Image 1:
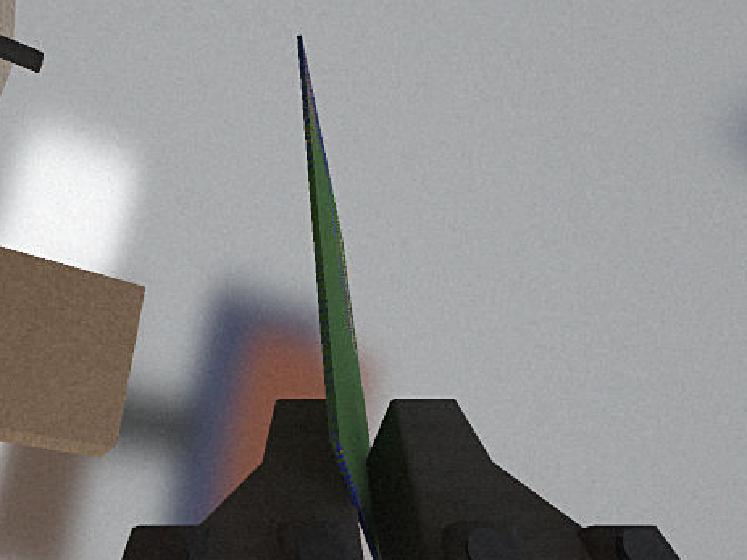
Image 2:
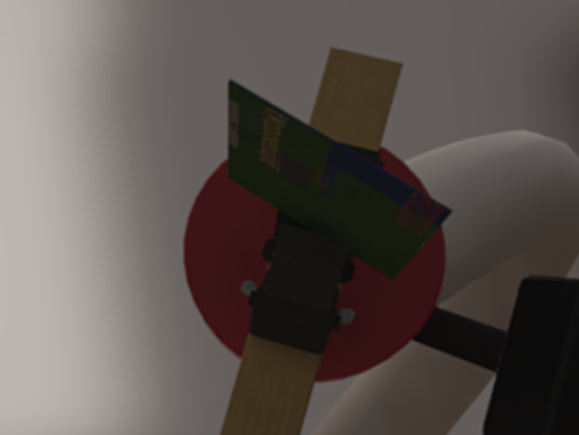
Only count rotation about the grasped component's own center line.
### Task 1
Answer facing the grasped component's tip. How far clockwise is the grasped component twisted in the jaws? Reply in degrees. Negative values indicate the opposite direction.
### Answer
17.3

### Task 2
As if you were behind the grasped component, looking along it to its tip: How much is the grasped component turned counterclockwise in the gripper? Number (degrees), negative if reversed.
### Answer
17.3
